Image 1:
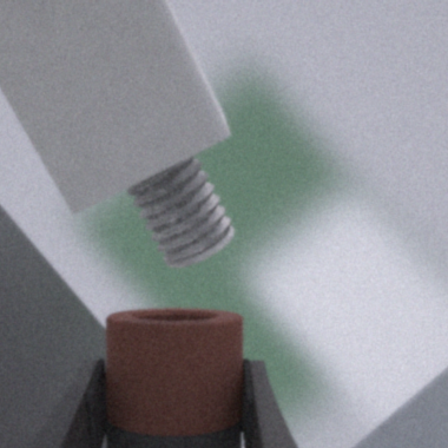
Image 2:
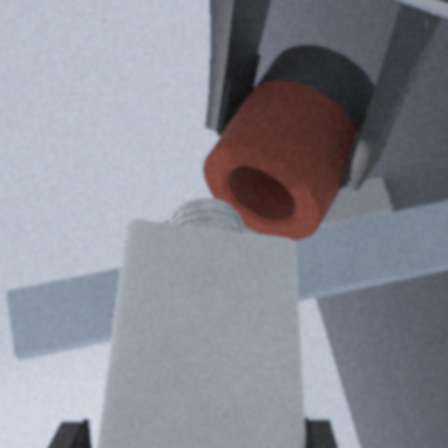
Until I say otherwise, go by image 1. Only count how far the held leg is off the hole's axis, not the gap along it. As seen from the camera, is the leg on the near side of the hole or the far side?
near
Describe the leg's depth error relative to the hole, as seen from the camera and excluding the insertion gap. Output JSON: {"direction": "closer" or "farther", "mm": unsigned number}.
{"direction": "closer", "mm": 3.3}
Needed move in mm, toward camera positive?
-3.3 mm
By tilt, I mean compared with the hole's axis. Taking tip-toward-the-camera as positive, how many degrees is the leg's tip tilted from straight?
-19.6 degrees
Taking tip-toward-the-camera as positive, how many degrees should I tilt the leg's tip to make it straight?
19.6 degrees
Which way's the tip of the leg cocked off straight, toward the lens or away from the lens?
Away
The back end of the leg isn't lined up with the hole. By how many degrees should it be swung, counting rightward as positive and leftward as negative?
+27.0°
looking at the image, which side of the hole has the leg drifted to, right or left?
right
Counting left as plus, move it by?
5.3 mm
